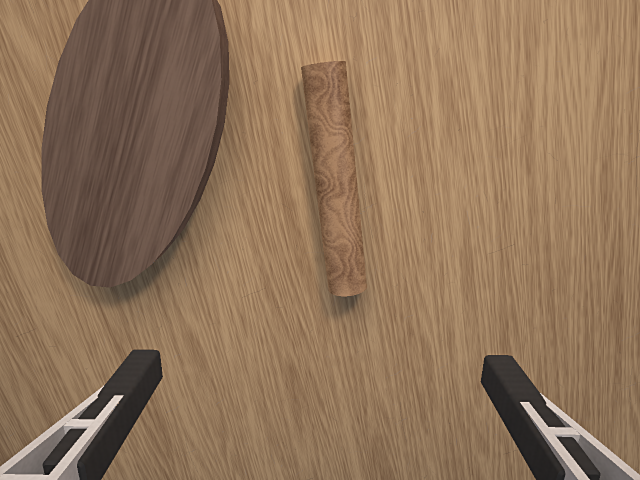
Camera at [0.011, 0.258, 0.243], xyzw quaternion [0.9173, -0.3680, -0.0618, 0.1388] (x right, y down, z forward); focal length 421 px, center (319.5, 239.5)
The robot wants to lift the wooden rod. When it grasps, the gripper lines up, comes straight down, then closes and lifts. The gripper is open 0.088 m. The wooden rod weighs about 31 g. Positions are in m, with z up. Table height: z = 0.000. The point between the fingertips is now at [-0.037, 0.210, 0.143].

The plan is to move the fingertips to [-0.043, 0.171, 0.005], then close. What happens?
It's held firmly, and lifts cleanly.

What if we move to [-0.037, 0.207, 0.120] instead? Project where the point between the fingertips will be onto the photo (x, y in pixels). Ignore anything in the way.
[327, 329]

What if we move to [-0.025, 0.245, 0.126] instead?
[265, 232]

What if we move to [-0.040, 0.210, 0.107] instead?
[316, 312]

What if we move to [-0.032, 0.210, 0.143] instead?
[333, 356]

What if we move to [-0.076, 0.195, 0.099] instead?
[276, 381]

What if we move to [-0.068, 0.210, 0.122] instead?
[255, 385]

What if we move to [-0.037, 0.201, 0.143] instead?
[343, 386]

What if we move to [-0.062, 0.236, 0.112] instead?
[216, 311]
